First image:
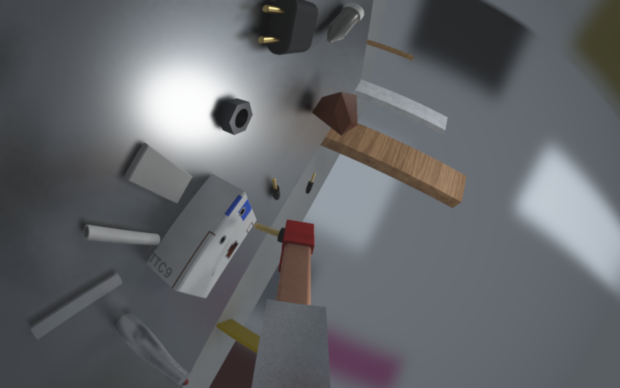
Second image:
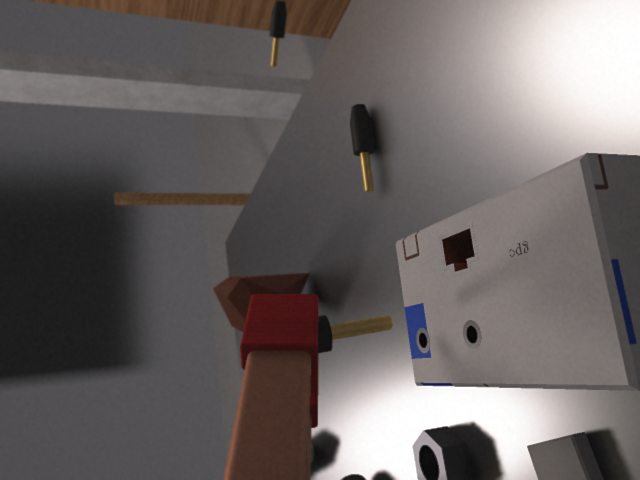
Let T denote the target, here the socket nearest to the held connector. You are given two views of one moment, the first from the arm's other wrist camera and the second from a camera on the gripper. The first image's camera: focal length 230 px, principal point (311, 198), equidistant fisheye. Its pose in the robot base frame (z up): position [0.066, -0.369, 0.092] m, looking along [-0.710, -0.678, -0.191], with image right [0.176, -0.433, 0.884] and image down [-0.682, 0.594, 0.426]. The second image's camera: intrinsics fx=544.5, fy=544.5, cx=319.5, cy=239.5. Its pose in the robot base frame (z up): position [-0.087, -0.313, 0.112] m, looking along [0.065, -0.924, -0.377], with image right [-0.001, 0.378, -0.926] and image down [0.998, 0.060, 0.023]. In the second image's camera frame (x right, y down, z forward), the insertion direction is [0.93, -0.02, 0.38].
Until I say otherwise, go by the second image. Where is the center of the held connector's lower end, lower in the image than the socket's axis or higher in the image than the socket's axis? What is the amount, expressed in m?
higher, 0.006 m
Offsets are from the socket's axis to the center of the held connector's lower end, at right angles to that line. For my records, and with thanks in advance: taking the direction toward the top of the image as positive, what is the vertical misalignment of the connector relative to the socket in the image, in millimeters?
+6 mm
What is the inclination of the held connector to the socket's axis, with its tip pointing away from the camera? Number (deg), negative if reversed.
-8
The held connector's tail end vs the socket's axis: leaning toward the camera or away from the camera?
away
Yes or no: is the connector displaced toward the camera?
Yes
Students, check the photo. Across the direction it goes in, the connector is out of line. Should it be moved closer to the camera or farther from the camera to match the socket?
Farther
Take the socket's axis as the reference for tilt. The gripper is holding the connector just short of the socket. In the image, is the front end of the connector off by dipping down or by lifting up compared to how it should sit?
up
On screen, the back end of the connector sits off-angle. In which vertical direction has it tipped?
Down
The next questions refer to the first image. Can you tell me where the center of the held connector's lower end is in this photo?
(255, 225)
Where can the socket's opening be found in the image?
(242, 211)
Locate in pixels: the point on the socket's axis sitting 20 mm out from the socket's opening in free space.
(268, 226)
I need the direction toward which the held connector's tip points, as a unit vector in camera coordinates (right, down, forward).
[-0.94, -0.28, 0.18]
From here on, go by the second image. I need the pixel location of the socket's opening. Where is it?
(423, 340)
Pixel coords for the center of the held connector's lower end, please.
(390, 322)
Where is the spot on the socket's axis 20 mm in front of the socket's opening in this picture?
(358, 347)
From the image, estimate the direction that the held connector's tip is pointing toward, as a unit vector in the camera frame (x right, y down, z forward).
[0.96, -0.12, 0.26]
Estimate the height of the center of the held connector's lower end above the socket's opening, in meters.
0.011 m
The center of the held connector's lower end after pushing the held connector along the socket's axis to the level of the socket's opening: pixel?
(424, 319)
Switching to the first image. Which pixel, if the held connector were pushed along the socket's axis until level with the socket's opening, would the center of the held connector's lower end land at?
(242, 218)
